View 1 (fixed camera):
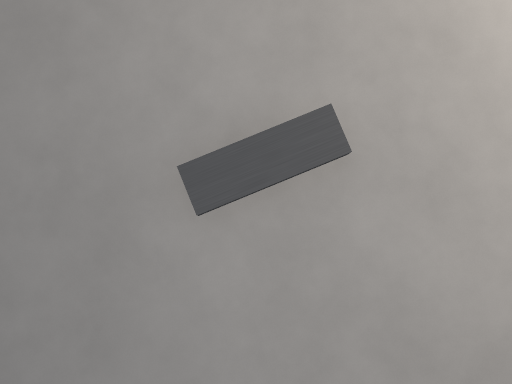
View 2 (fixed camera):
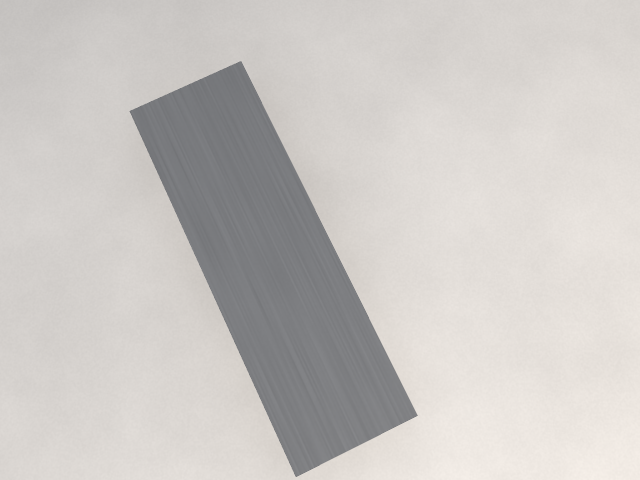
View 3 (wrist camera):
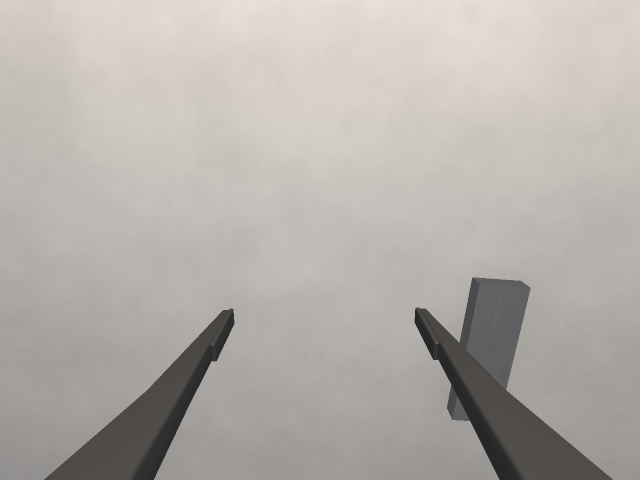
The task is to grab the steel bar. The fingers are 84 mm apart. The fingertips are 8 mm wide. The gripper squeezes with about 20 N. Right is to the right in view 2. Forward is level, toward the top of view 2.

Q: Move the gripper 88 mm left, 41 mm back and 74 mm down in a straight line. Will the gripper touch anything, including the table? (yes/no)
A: no
